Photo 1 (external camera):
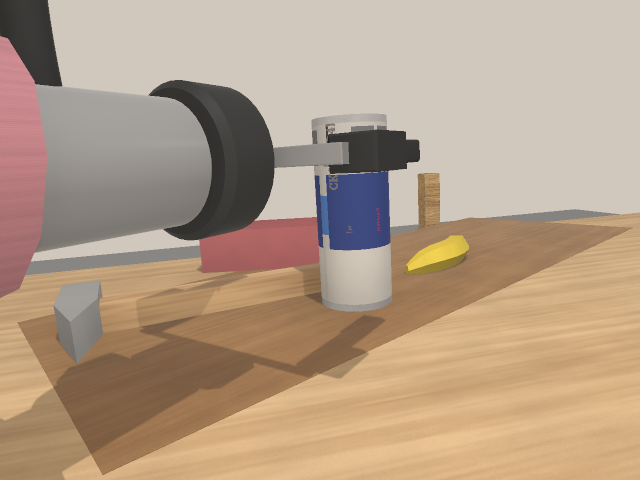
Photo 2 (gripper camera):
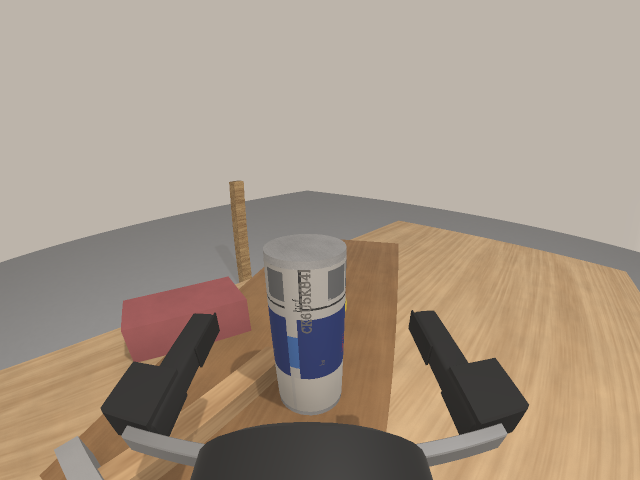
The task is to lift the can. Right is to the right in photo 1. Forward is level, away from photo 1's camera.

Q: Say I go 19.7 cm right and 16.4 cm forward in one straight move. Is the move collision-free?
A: No
